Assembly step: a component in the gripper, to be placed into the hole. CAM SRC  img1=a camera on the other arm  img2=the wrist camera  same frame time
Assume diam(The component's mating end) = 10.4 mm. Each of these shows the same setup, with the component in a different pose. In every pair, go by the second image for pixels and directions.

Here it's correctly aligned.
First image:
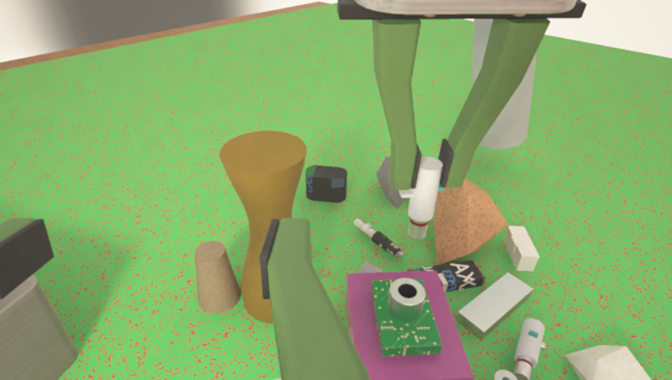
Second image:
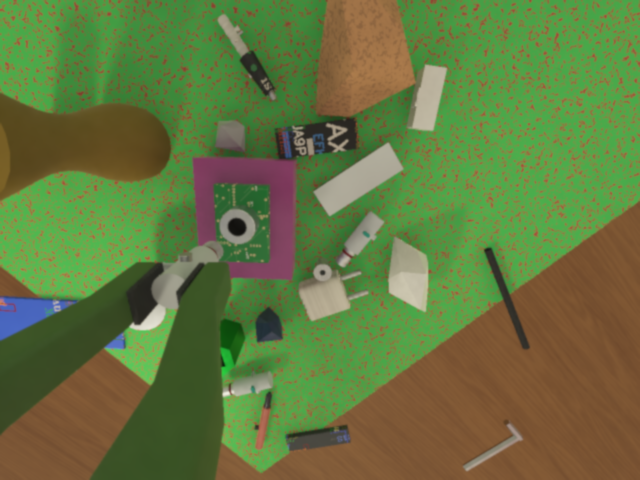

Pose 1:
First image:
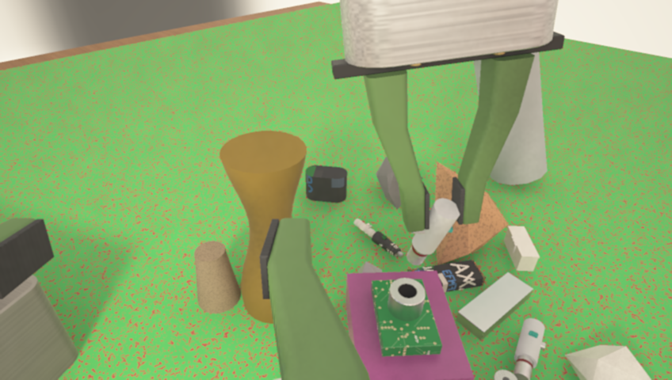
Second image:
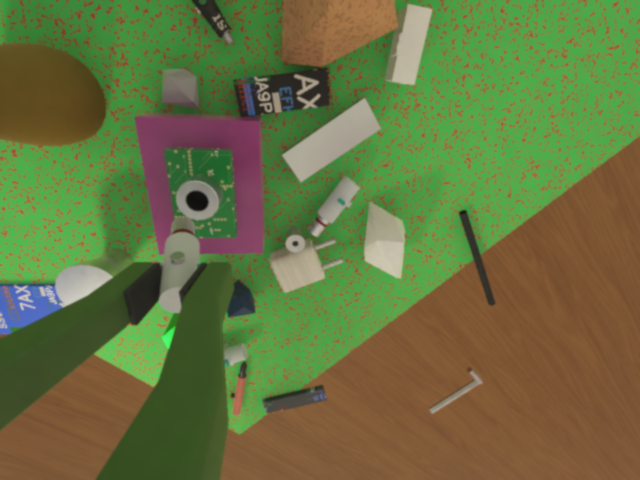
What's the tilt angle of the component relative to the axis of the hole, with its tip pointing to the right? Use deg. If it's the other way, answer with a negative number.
-10
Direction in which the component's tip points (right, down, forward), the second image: [-0.29, -0.61, 0.74]

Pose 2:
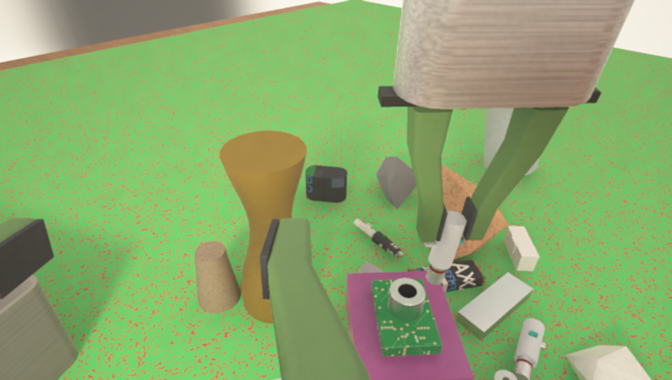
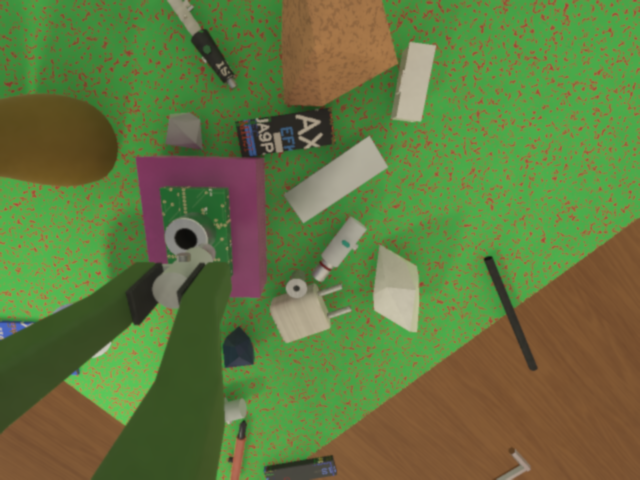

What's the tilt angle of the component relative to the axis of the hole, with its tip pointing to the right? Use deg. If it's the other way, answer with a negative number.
-6
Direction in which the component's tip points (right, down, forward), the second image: [-0.10, -0.25, 0.96]

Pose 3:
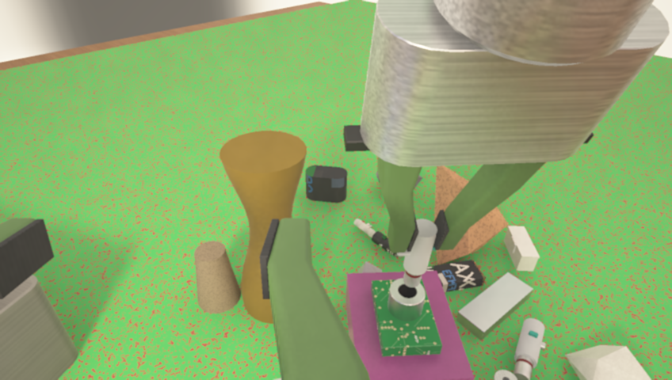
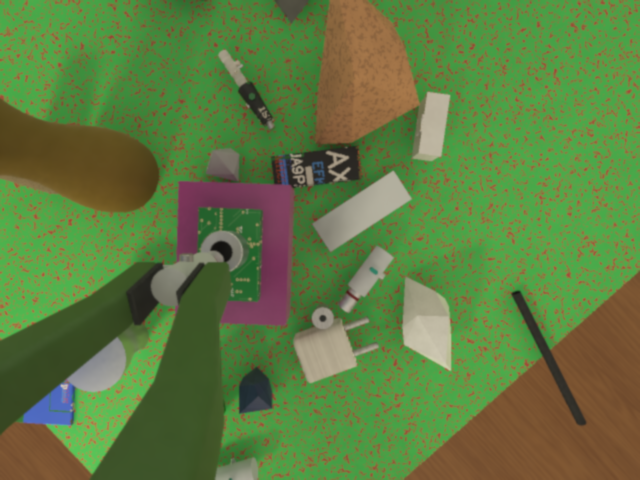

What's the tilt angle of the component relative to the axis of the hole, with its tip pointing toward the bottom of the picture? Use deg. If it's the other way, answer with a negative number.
-6
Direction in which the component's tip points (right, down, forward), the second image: [0.00, -0.14, 0.99]

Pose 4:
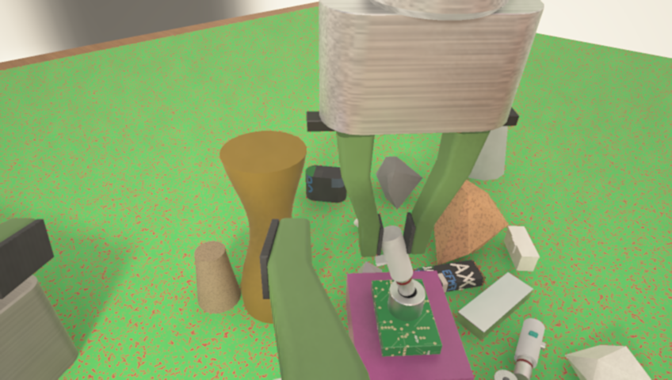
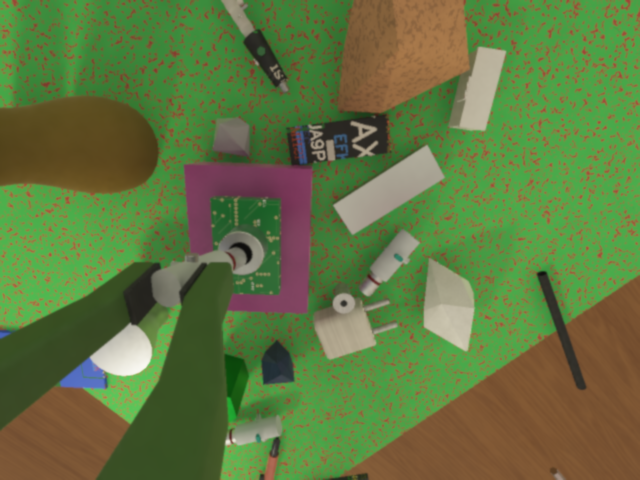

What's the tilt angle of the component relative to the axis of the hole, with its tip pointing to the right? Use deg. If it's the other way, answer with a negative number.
18
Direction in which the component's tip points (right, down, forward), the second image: [0.31, -0.18, 0.93]

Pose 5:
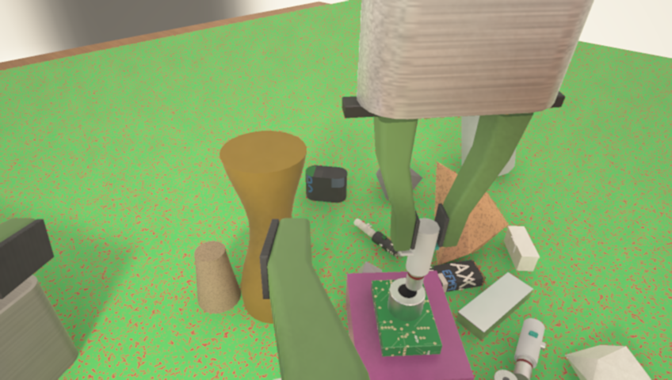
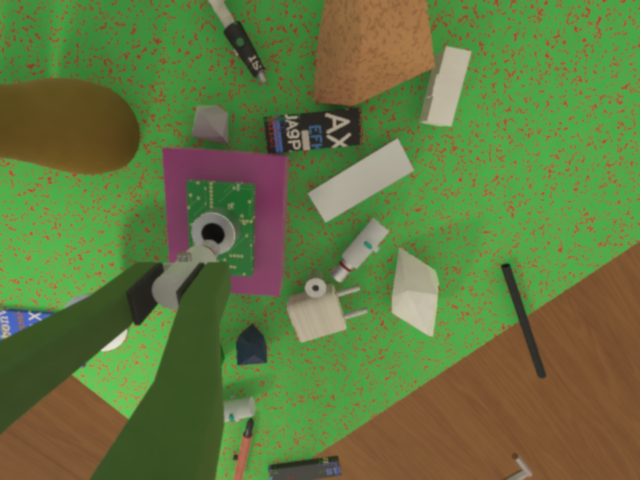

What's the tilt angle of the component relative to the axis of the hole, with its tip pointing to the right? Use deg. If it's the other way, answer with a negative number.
-2
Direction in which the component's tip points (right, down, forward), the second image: [-0.04, -0.29, 0.95]
